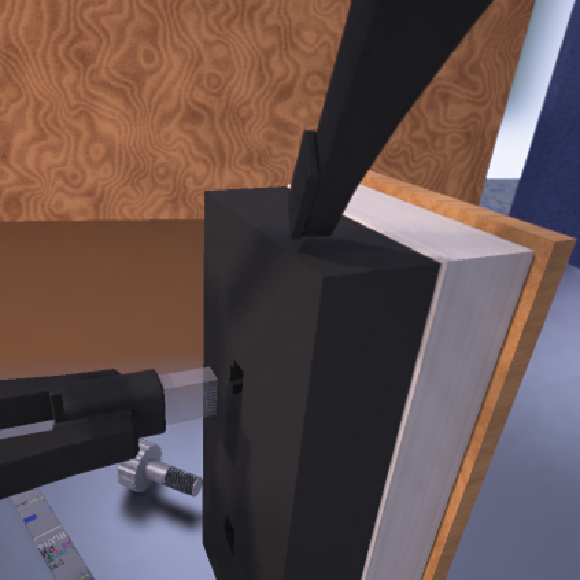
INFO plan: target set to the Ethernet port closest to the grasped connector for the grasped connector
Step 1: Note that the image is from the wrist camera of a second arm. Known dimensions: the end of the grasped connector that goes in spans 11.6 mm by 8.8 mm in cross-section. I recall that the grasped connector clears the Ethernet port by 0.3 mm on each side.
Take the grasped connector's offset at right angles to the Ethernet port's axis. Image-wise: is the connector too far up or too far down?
Too far down

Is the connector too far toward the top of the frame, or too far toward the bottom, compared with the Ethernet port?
Too far toward the bottom

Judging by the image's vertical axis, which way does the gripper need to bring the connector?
Up
